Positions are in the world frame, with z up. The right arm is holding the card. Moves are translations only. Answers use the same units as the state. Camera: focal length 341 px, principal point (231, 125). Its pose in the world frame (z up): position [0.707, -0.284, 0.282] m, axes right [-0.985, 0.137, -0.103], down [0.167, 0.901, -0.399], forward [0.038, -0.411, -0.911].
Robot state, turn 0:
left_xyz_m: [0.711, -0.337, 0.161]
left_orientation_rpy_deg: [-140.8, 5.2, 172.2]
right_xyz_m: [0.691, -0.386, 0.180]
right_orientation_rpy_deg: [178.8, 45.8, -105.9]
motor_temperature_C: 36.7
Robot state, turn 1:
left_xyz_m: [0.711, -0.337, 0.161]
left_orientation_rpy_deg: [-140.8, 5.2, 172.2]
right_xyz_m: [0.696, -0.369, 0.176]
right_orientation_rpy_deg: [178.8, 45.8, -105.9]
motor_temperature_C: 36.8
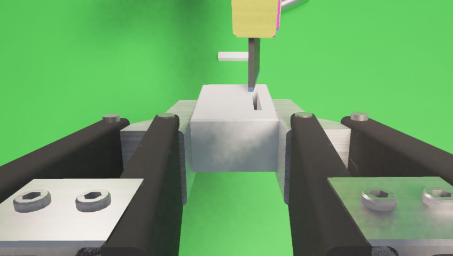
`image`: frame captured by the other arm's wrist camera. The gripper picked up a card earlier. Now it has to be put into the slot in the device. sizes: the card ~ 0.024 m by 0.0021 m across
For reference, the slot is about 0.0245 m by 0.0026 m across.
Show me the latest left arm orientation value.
[-140.8, 5.2, 172.2]
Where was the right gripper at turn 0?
[0.691, -0.386, 0.180]
